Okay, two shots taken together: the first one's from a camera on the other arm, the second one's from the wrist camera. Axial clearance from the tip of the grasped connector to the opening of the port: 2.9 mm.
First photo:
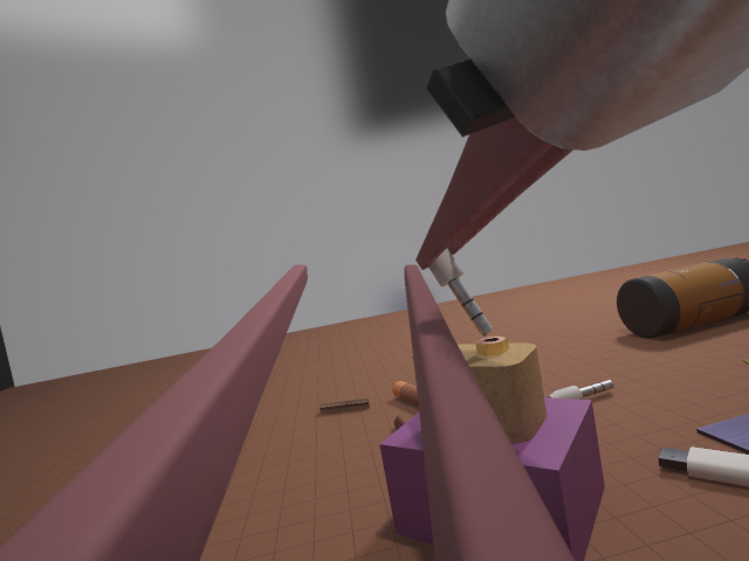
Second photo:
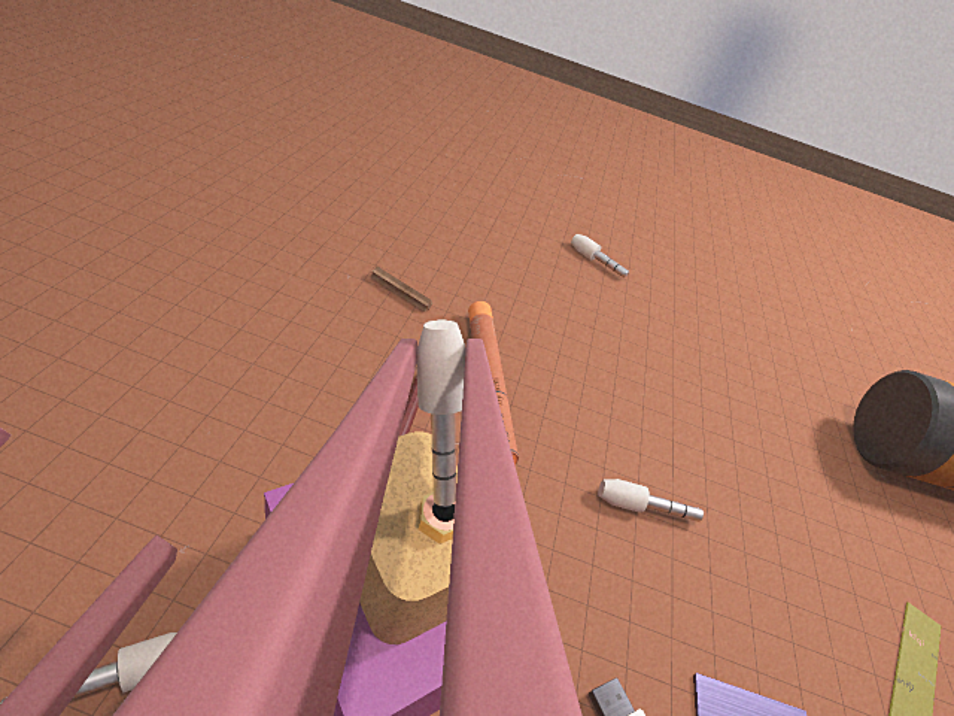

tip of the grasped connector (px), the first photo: (488, 333)
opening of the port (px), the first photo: (491, 340)
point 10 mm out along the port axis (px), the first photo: (487, 318)
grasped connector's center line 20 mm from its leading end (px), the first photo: (464, 297)
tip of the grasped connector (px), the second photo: (445, 502)
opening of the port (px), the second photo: (444, 510)
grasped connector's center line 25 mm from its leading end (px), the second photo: (443, 421)
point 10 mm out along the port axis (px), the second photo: (451, 491)
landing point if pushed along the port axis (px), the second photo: (442, 507)
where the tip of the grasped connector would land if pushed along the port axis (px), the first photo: (489, 340)

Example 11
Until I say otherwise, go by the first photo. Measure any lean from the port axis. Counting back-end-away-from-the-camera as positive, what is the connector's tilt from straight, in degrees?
13 degrees

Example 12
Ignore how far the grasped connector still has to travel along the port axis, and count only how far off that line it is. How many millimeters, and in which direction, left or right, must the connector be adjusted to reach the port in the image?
0.9 mm, right

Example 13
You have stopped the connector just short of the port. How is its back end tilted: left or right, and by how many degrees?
Left, 24°

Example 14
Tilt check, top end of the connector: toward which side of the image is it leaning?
Left

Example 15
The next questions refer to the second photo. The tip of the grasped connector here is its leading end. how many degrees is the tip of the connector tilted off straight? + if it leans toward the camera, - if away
+20°

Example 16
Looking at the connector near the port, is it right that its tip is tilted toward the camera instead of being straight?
Yes
